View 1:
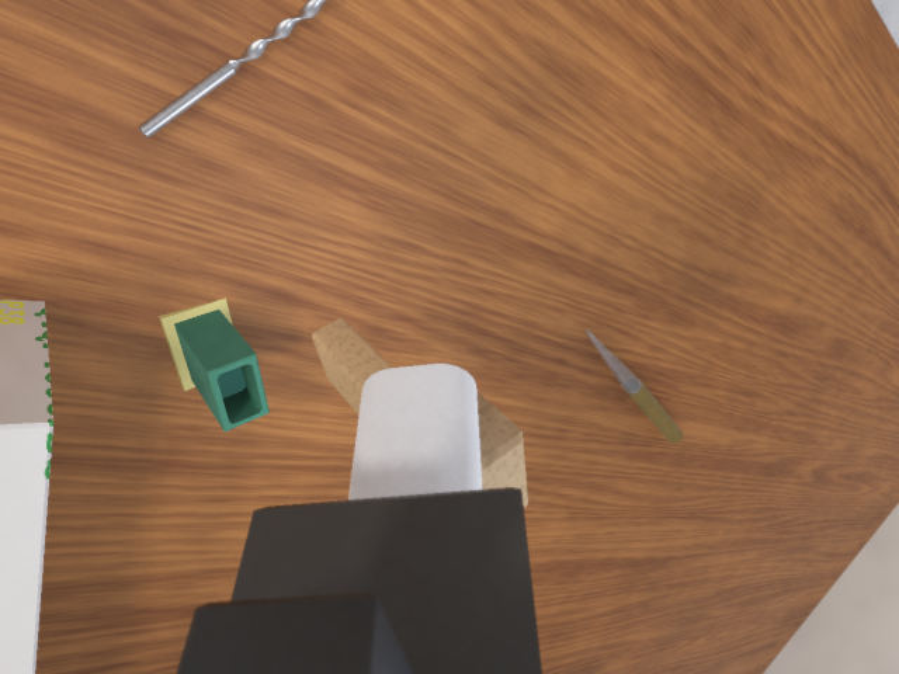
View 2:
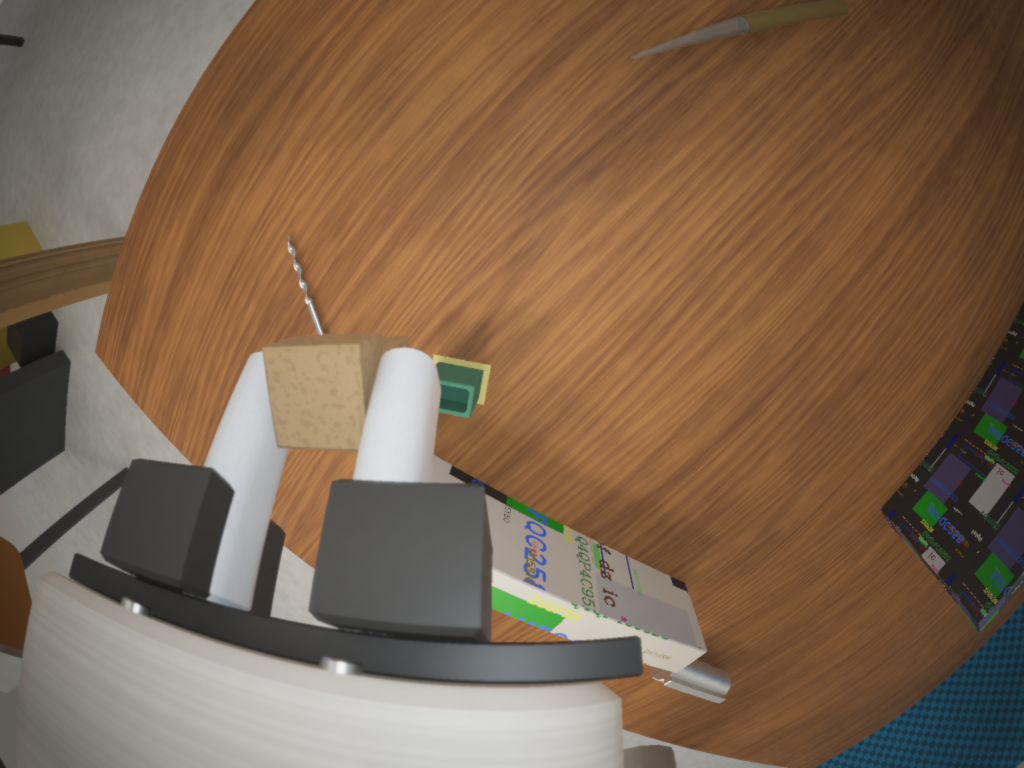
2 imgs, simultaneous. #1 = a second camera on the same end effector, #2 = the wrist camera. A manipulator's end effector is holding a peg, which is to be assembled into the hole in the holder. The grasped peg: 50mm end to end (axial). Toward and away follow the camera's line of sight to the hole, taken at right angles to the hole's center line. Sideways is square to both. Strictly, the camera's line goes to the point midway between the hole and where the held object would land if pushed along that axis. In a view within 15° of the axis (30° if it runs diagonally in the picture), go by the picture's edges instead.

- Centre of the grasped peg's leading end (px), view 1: (335, 350)
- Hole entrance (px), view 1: (240, 394)
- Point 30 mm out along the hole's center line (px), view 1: (295, 469)
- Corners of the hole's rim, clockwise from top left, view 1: (216, 375), (251, 362), (263, 411), (230, 425)
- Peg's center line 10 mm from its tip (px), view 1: (359, 375)
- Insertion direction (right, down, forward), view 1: [-0.59, -0.44, 0.68]
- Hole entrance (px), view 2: (446, 397)
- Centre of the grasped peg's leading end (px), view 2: (386, 349)
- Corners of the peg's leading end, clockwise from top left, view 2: (362, 337), (409, 335), (411, 362), (364, 362)
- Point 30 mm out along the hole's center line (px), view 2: (424, 427)
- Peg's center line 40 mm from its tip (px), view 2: (331, 386)
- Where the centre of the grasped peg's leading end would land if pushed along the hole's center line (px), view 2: (405, 339)
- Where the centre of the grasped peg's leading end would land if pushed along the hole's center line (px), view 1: (296, 311)
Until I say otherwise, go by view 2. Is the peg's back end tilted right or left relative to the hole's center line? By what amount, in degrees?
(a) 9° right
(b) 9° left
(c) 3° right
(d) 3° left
c
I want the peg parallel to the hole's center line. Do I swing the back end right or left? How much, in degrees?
Left, 3°
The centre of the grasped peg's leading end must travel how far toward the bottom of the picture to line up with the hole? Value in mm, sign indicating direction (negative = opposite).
19.7
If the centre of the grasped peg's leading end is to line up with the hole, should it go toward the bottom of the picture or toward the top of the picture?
Down
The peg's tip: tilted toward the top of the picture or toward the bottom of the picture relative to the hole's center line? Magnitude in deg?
Up, 1°
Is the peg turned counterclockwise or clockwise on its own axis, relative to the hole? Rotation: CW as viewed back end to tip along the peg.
Counterclockwise
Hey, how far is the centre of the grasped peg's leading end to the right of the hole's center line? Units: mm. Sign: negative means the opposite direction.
-13.1
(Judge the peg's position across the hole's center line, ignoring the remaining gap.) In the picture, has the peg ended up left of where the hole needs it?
Yes
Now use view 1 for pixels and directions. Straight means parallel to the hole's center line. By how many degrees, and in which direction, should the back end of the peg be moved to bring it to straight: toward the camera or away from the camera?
2°, toward the camera
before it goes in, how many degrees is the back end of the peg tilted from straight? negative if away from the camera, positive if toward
-2°
